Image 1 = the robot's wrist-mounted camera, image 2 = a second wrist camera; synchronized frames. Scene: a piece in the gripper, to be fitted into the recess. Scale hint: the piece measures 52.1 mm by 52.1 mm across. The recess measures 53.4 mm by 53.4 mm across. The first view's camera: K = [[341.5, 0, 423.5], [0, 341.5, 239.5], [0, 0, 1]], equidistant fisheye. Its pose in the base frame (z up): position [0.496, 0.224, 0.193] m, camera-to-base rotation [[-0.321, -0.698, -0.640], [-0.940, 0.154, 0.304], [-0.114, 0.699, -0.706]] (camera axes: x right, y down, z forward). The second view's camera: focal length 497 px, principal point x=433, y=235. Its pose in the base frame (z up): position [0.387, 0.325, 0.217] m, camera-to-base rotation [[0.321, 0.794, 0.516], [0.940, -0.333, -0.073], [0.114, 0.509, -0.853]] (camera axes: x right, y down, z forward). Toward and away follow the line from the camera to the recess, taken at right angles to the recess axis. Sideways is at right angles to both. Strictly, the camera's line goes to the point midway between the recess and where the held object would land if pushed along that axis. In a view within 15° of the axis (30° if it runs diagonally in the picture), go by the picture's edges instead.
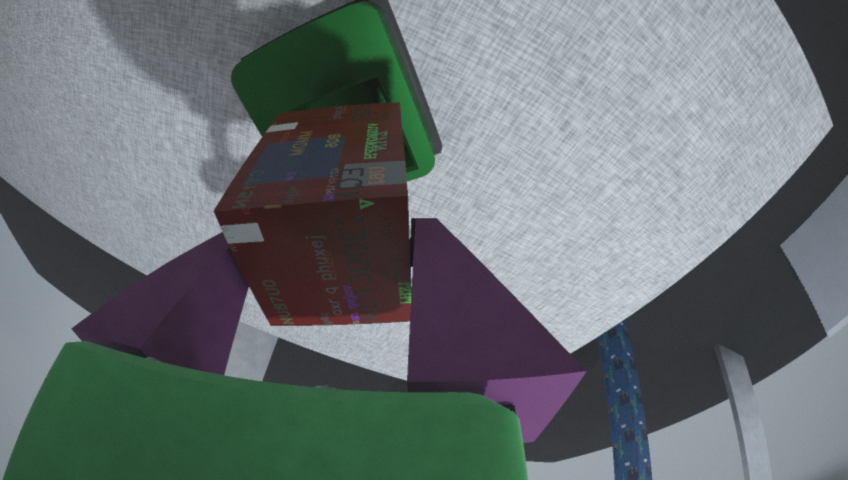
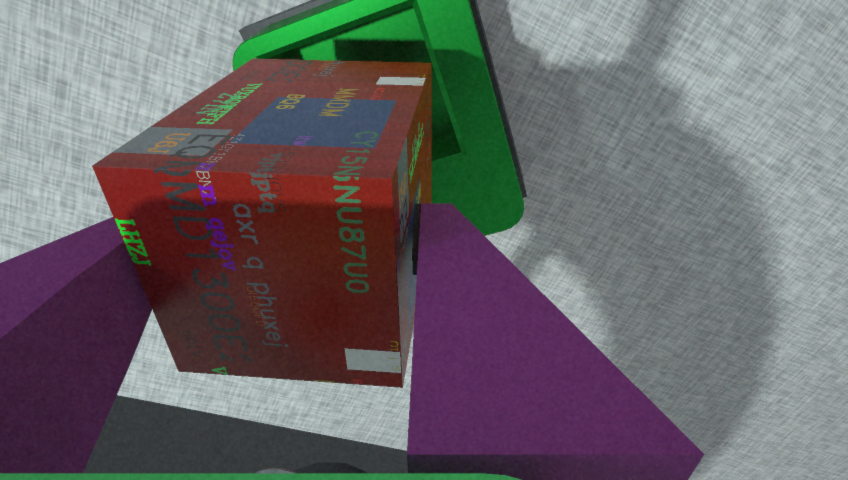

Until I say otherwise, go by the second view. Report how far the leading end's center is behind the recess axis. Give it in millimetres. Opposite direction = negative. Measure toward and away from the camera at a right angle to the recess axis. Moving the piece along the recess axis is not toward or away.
+3.5
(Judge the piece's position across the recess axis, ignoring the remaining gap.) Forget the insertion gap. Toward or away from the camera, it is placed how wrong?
Too far away from the camera
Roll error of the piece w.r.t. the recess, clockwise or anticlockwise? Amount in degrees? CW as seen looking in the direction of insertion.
18.8 degrees clockwise
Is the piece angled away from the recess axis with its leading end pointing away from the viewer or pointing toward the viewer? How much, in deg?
1.8 degrees toward
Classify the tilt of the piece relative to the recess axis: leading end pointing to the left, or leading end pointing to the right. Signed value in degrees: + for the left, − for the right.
-3.1
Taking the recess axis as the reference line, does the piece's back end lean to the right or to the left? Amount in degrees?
3.1 degrees left
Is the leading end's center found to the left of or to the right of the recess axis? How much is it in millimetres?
1.1 mm left
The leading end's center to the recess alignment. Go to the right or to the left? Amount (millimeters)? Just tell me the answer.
1.1 mm right
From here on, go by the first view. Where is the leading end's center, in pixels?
x=345, y=159
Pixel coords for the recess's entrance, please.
x=349, y=141
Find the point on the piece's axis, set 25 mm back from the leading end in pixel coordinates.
x=338, y=189
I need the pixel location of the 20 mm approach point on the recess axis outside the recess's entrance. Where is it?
x=342, y=159
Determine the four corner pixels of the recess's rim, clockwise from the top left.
x=283, y=117, x=376, y=77, x=414, y=167, x=328, y=195
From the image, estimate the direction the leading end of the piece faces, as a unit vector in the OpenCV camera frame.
[-0.09, -0.66, 0.74]
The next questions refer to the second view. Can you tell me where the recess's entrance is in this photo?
x=367, y=109
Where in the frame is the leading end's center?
x=349, y=145
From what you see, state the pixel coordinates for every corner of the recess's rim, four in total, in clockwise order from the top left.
x=263, y=60, x=412, y=5, x=461, y=154, x=331, y=193
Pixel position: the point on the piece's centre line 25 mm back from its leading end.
x=328, y=182
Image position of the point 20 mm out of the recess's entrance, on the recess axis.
x=358, y=131
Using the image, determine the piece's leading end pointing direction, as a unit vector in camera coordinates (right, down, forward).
[0.09, -0.55, 0.83]
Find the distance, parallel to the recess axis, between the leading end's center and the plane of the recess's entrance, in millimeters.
25.1 mm
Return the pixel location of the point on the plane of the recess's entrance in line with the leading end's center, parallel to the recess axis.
x=360, y=117
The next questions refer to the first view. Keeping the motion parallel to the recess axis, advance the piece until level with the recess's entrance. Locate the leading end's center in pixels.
x=353, y=136
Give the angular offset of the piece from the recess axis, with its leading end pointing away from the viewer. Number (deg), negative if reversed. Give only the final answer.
+1.8
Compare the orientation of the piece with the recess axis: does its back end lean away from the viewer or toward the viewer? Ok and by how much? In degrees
1.8 degrees toward
